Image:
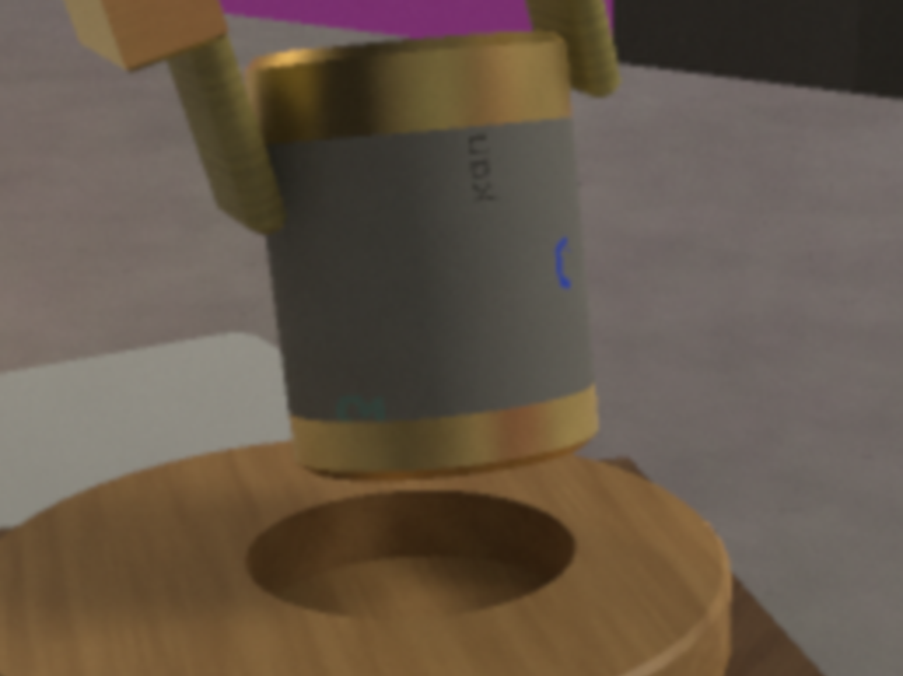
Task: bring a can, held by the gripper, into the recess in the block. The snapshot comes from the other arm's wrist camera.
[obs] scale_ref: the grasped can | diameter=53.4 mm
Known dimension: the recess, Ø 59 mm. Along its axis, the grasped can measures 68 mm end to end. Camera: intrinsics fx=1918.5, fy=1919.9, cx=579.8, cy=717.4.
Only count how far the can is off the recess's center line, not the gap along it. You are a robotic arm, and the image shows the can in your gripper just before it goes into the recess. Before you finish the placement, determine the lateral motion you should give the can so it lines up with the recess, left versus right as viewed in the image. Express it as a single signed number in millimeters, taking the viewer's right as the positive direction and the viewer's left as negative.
-7.4 mm
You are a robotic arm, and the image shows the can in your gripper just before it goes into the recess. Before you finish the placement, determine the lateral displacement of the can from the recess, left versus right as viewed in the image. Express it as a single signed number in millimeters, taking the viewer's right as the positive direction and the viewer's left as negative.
+7.4 mm
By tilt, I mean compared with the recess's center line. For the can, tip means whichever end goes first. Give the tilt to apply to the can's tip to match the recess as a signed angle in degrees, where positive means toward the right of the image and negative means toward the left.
-3°
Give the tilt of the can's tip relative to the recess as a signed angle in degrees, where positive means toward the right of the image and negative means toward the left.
+3°
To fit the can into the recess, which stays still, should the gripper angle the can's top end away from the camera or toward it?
Angle the top end 11 degrees toward the camera.
